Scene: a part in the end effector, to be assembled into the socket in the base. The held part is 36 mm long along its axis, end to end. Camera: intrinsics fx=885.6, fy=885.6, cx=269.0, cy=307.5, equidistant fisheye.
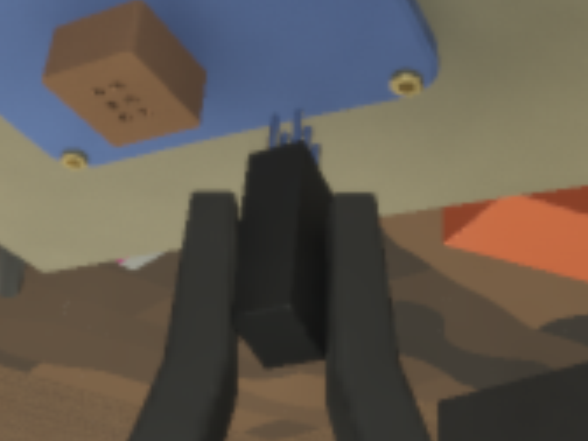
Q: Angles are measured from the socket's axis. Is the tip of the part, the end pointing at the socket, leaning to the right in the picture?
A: Yes

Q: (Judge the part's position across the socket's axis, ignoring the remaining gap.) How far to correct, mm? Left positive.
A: 25.5 mm

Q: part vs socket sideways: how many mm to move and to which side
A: 25.5 mm, left

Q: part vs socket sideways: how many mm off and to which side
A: 25.5 mm, right

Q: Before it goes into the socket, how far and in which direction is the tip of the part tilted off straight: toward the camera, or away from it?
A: 14° away from the camera

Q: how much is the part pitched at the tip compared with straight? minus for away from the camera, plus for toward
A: -14°

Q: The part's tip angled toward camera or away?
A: away

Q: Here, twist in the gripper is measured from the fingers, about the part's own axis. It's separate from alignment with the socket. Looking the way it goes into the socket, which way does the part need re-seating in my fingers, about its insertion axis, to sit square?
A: Clockwise
